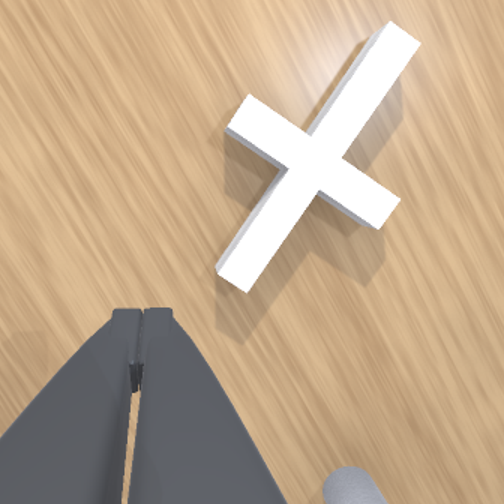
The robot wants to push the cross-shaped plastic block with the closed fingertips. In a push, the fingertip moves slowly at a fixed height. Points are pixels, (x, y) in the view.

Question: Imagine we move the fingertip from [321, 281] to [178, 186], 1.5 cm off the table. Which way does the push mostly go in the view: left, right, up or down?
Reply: left

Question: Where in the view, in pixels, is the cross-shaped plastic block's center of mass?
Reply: [309, 164]

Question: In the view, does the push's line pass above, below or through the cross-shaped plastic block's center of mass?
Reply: Below it

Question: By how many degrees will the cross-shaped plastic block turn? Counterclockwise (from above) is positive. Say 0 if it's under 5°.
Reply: -44
